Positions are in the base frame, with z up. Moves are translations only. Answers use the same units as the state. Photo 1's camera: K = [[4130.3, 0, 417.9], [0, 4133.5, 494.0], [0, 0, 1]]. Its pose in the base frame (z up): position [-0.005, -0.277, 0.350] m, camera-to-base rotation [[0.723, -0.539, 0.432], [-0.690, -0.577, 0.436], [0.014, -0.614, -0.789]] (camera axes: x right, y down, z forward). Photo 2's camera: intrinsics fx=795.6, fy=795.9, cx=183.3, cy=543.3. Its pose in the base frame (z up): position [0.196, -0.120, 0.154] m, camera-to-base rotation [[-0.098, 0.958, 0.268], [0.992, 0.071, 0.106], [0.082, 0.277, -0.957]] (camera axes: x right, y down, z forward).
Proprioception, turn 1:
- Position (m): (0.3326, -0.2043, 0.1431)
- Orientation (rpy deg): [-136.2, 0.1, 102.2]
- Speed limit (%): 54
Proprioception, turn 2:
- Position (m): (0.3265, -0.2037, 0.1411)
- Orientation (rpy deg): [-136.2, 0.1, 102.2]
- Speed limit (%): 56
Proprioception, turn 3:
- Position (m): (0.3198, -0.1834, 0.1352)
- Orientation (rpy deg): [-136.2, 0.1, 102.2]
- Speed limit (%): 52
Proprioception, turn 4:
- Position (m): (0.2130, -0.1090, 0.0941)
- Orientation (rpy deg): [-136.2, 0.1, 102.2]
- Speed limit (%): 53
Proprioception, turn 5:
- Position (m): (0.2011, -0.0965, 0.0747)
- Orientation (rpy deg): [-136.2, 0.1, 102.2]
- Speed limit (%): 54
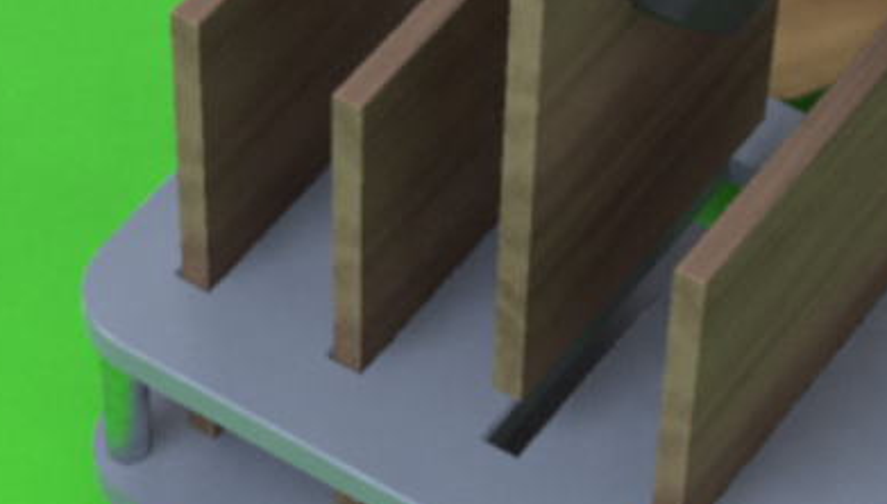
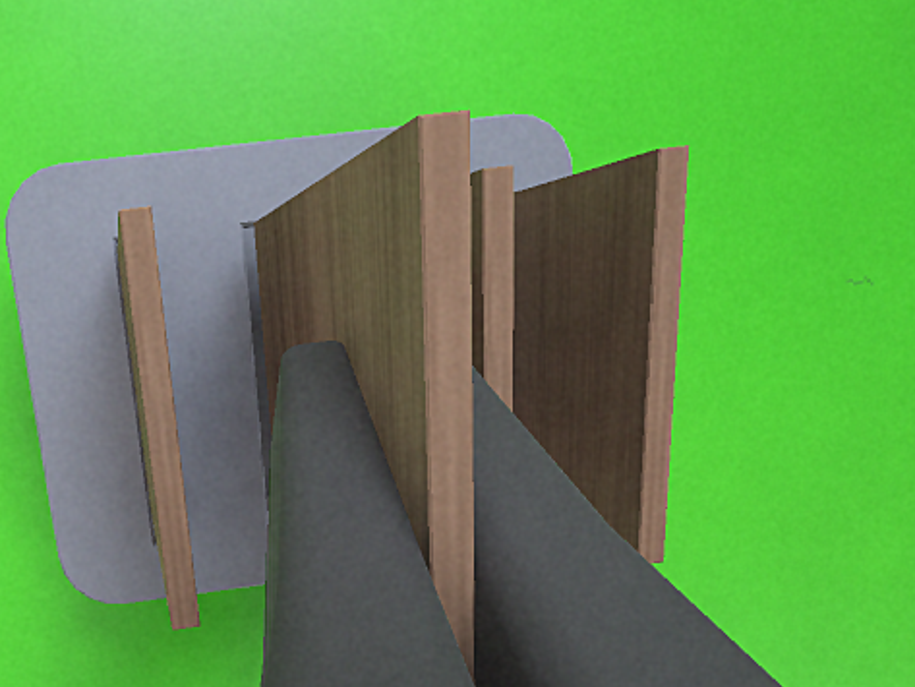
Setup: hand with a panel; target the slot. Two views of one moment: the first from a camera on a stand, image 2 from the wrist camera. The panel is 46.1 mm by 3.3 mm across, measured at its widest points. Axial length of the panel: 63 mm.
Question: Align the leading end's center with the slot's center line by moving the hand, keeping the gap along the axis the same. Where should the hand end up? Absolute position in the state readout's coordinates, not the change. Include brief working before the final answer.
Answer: Now at (0.2011, -0.0965, 0.0747)
Move by (-0.0002, -0.0001, 0.0000)
x: 0.2011 - 0.0002 = 0.2009
y: -0.0965 - 0.0001 = -0.0966
z: 0.0747 + 0.0000 = 0.0747
Final answer: (0.2009, -0.0966, 0.0747)
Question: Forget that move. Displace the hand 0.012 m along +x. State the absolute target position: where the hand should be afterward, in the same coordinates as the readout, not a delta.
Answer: (0.2131, -0.0965, 0.0747)
